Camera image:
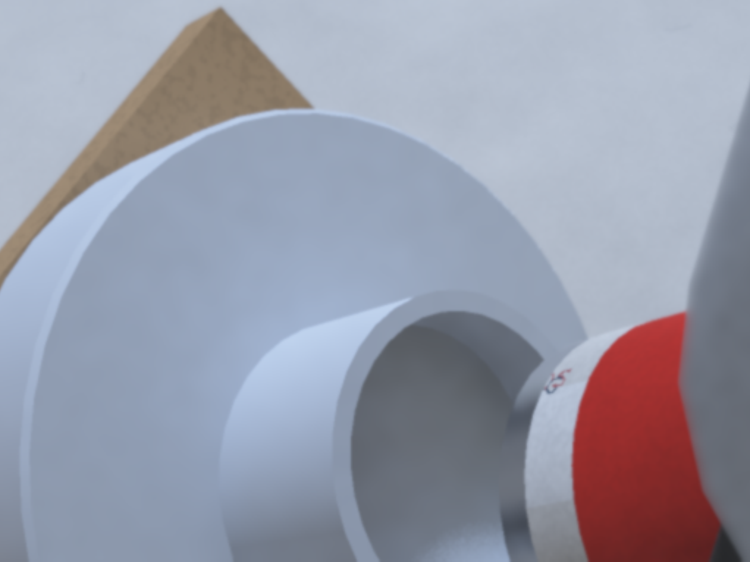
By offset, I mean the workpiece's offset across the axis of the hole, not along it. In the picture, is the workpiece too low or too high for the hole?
It's too low in the picture.
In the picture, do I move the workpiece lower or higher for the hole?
Move it higher in the picture.
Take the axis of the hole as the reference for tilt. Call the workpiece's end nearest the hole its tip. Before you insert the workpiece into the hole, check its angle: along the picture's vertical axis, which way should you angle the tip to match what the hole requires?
Up
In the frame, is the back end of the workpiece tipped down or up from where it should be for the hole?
up
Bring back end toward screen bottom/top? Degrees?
Toward screen bottom, 1.7°
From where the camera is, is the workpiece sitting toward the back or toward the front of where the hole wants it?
front
